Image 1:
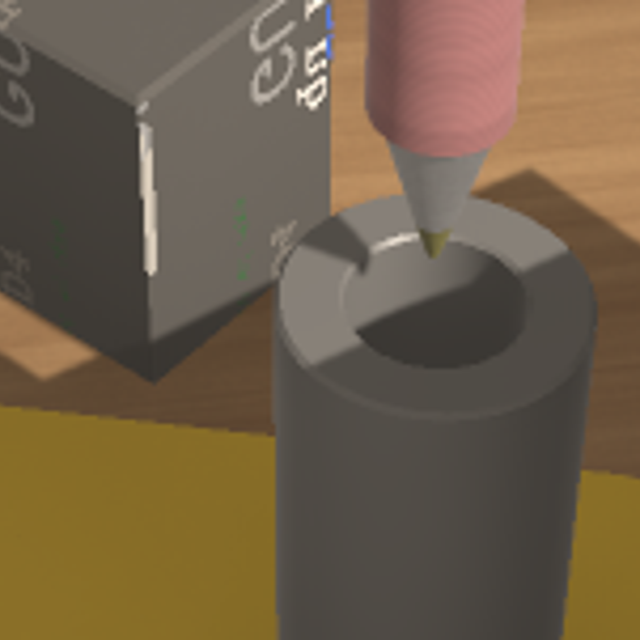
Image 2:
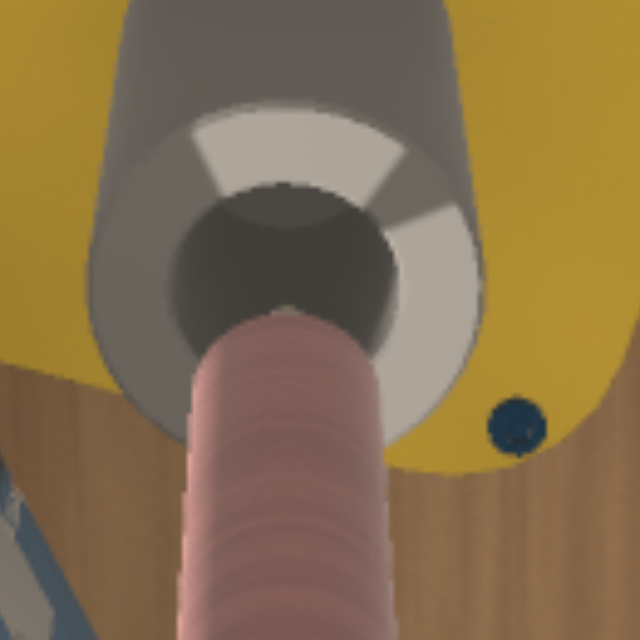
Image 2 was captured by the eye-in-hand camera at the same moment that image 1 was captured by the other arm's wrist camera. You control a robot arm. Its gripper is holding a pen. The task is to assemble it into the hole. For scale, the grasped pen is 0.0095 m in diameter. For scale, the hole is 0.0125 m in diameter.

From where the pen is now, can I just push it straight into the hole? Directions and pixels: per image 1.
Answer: Yes. It's lined up and straight, so slide it straight in.
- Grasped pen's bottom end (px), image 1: [433, 252]
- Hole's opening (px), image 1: [436, 299]
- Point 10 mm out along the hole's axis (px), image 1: [442, 177]
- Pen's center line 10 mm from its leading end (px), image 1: [439, 125]
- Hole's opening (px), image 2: [285, 292]
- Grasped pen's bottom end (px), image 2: [286, 313]
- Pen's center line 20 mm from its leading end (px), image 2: [286, 471]
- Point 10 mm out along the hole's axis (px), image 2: [285, 364]
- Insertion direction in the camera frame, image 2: [0.00, -0.37, 0.93]
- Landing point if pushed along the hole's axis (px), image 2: [286, 286]
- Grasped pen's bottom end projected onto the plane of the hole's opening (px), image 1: [430, 299]
